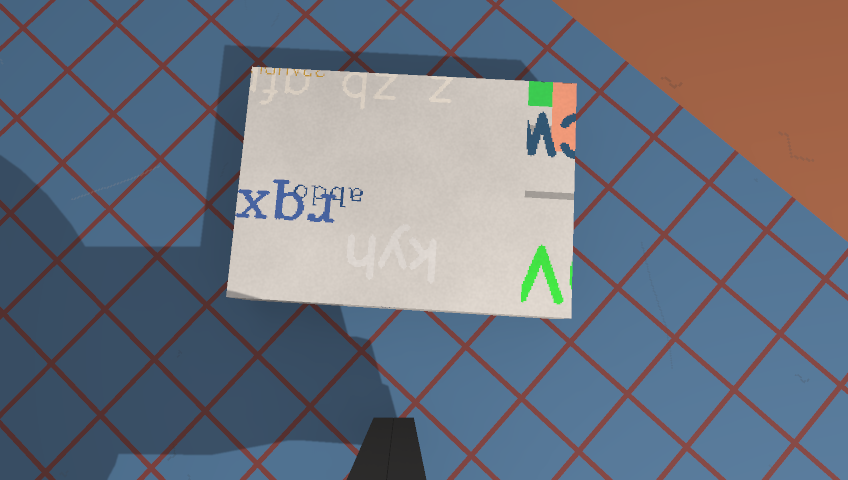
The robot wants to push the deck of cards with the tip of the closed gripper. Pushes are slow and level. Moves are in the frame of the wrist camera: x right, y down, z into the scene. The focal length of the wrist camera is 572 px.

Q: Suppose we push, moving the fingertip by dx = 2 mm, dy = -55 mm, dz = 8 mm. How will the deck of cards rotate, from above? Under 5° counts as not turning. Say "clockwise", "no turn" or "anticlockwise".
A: no turn

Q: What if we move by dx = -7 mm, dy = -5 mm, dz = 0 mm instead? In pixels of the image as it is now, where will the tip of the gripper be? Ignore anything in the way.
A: (366, 415)

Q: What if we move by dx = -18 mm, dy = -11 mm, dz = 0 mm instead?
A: (325, 394)

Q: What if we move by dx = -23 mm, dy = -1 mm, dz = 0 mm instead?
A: (308, 430)
